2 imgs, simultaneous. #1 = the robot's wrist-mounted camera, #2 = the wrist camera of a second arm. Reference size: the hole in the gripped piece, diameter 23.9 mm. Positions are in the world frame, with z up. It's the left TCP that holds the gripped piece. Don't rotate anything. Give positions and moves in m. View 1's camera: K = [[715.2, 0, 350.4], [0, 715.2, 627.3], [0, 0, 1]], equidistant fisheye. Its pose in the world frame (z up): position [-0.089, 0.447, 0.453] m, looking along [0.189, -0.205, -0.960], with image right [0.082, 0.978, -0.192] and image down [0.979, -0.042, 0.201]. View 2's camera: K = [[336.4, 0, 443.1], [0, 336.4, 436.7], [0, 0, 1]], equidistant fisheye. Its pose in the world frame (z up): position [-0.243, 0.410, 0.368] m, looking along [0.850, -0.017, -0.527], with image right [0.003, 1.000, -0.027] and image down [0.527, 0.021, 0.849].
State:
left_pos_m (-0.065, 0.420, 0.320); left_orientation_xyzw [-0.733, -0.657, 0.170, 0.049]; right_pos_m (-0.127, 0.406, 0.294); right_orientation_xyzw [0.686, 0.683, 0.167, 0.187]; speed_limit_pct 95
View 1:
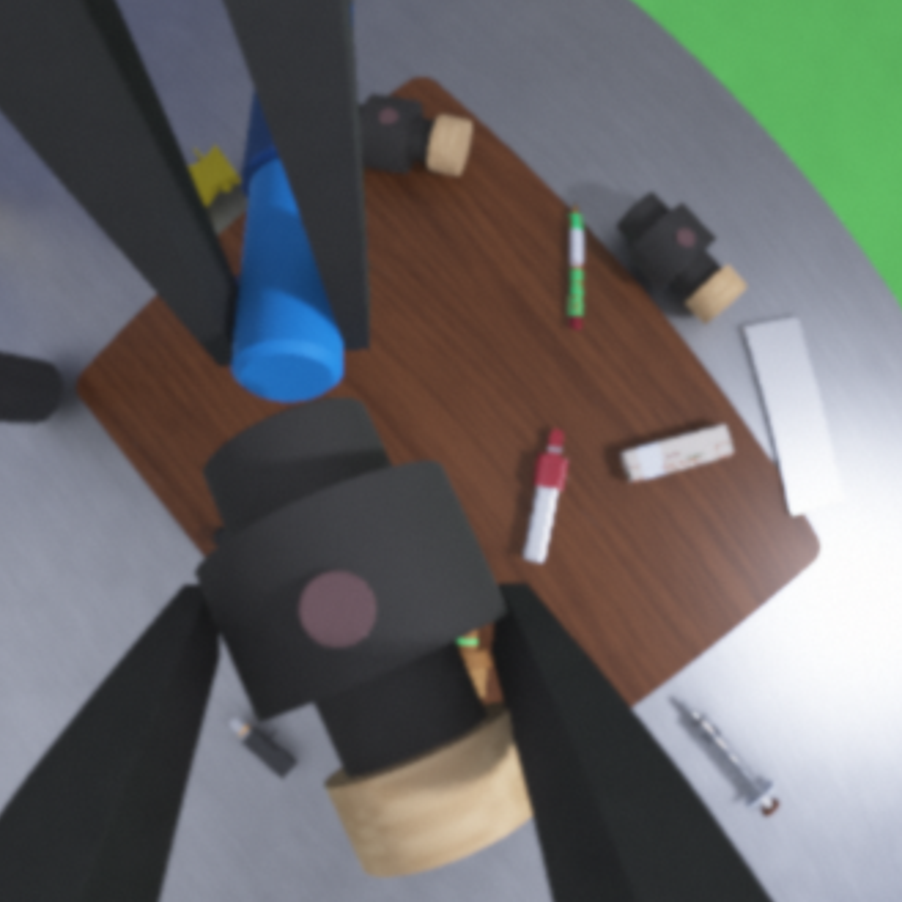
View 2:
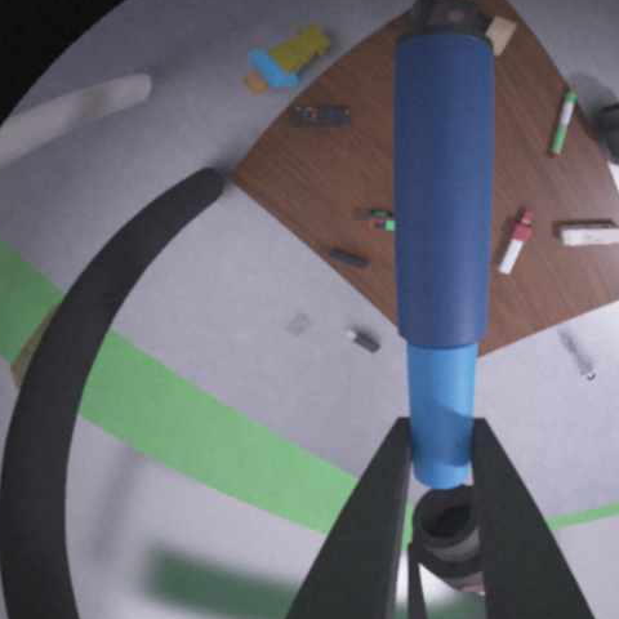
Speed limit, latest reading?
95%
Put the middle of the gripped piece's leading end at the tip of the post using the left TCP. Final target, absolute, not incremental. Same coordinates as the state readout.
(-0.079, 0.418, 0.307)
